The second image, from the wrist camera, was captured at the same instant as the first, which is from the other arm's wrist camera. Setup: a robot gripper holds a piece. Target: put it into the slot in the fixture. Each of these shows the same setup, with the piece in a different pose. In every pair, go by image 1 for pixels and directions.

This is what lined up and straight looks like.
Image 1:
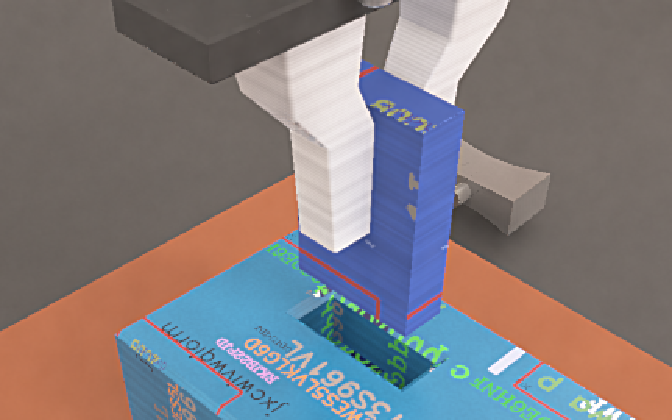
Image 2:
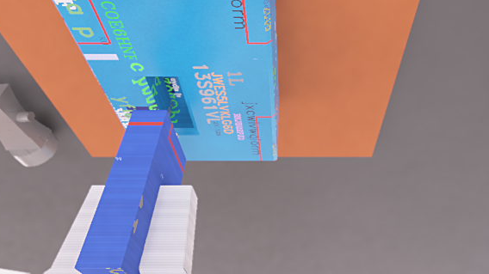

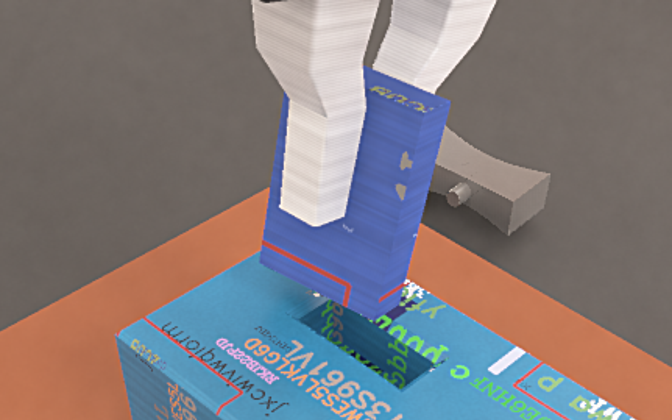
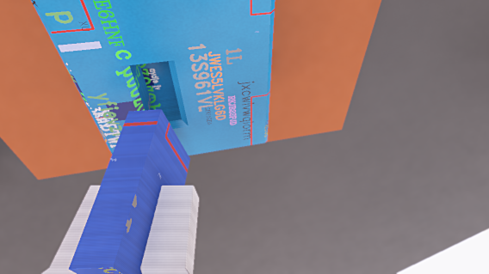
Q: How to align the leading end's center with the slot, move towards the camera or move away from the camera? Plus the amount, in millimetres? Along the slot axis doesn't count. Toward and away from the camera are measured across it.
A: Towards, 8.6 mm
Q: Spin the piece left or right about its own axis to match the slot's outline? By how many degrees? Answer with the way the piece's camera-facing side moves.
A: Left, 10 deg
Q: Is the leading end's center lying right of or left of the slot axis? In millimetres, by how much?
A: Left, 8.1 mm
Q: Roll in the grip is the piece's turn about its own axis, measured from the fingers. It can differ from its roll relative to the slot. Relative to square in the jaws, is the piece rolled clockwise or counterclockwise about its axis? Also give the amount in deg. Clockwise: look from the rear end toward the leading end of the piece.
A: Counterclockwise, 6 deg
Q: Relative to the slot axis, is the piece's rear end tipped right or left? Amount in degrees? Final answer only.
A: Right, 9 deg
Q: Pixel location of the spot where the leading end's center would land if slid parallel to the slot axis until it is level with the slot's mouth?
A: (328, 306)
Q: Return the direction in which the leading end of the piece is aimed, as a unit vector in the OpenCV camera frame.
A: [-0.19, 0.75, 0.63]

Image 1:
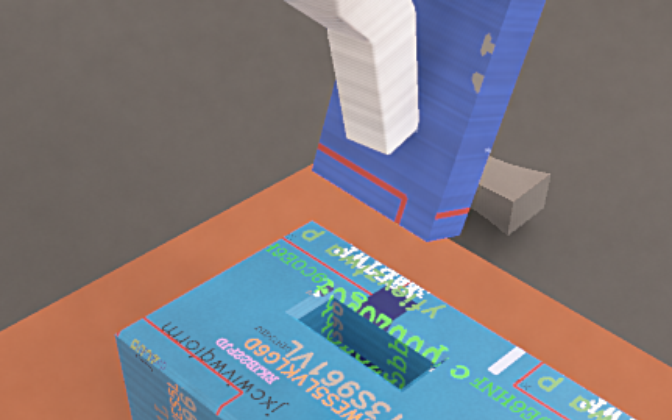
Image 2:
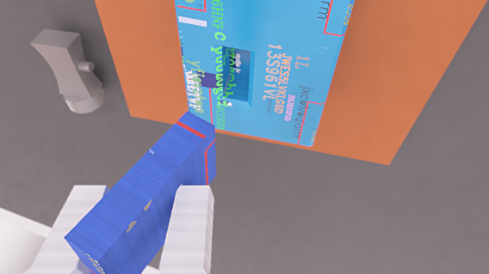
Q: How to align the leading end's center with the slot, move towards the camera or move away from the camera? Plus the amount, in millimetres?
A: Towards, 1.5 mm
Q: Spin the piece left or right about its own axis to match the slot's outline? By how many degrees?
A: 0 deg
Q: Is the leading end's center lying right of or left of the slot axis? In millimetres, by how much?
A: Right, 2.3 mm
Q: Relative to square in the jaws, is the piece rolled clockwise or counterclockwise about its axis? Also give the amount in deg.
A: Clockwise, 8 deg
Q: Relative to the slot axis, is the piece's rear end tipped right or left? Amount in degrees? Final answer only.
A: Right, 14 deg
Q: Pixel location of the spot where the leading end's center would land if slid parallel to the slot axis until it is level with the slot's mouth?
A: (376, 329)
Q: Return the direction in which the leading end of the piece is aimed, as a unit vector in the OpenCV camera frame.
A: [-0.27, 0.78, 0.57]

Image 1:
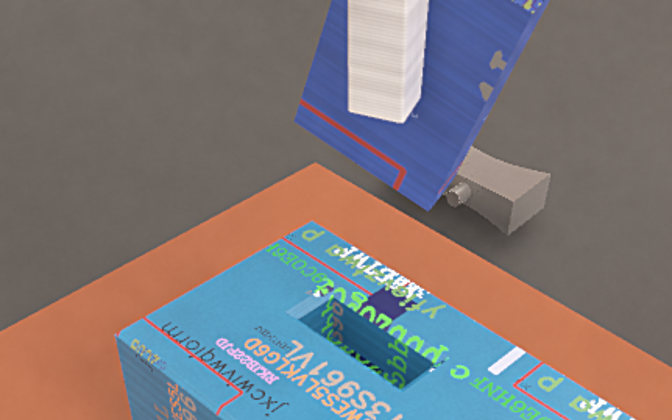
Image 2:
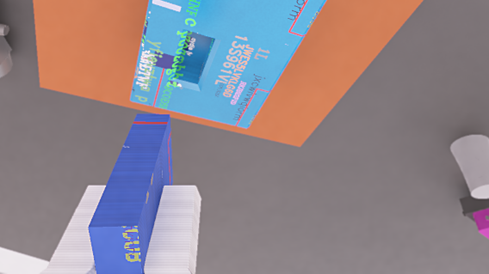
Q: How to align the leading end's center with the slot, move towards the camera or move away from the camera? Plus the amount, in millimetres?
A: Towards, 5.7 mm
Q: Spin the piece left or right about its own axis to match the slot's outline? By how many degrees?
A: Left, 16 deg
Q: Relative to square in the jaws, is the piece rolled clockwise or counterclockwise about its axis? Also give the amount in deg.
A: Clockwise, 6 deg
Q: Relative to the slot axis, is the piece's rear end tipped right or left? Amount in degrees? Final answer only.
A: Right, 15 deg
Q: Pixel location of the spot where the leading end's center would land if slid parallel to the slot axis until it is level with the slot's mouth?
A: (366, 316)
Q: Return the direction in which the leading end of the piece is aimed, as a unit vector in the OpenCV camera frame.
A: [-0.28, 0.43, 0.86]
